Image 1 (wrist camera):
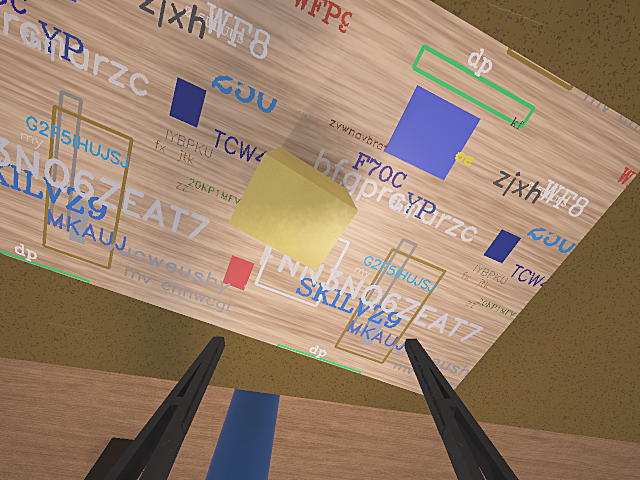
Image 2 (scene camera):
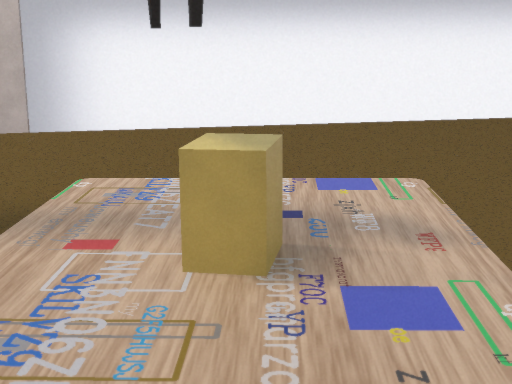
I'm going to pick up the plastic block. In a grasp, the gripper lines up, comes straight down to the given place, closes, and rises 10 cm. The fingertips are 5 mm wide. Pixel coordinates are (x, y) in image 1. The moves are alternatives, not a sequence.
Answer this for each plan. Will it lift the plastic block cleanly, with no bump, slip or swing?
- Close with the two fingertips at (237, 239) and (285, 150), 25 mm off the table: Yes
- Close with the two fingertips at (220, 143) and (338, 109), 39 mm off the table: No
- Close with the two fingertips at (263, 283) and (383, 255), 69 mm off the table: No
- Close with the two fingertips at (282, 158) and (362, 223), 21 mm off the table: No
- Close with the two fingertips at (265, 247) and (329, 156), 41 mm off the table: Yes
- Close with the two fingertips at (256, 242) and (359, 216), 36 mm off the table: No
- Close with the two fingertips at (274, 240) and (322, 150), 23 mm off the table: Yes
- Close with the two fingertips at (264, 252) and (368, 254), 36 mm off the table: No
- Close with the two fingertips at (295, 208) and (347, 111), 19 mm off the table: No
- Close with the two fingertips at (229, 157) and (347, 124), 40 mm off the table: No
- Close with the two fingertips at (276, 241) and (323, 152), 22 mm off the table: Yes
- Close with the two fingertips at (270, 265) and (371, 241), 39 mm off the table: No
